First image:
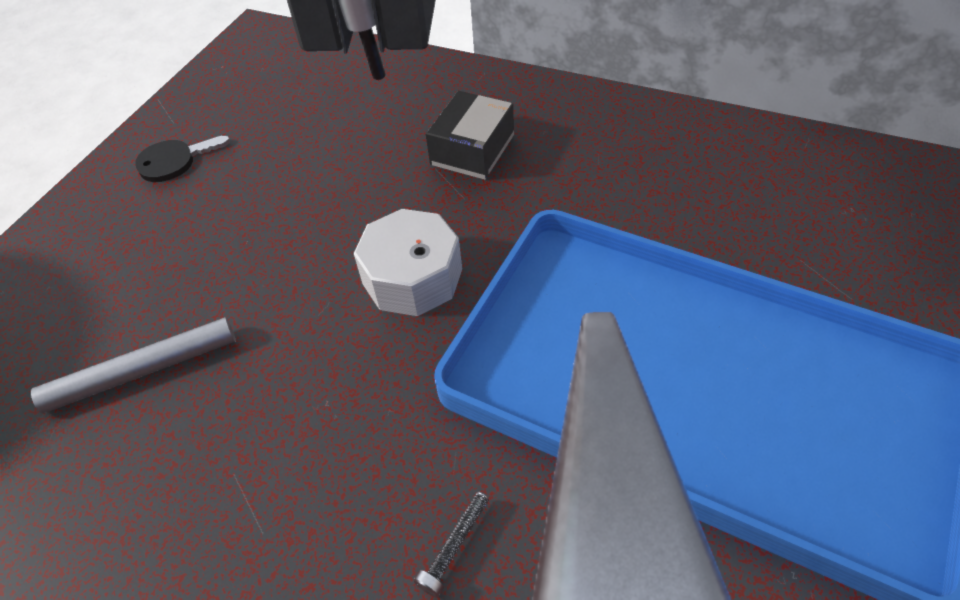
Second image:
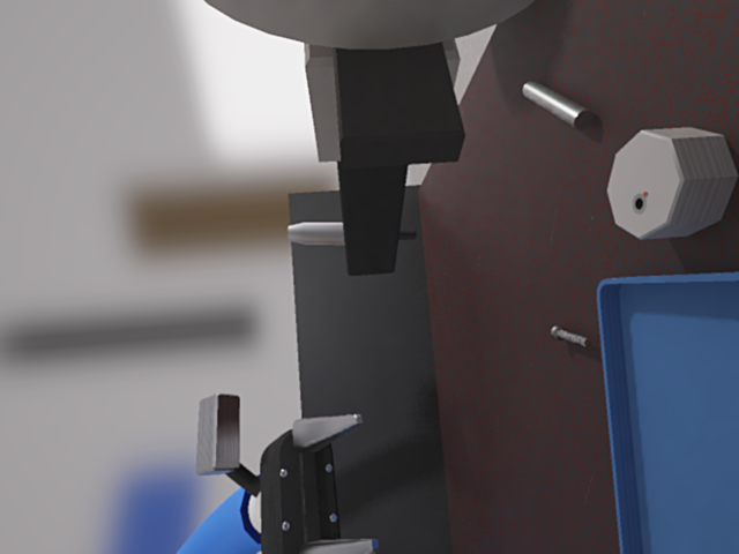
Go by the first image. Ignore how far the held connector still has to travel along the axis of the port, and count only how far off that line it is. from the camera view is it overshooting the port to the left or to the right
to the left
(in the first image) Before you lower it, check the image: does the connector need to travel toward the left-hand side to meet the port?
No
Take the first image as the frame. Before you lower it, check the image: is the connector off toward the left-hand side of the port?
Yes
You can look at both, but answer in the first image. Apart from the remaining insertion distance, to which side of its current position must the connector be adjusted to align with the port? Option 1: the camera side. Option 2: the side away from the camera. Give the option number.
2
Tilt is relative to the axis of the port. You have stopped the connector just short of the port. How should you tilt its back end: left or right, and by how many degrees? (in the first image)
Right, 5.2°
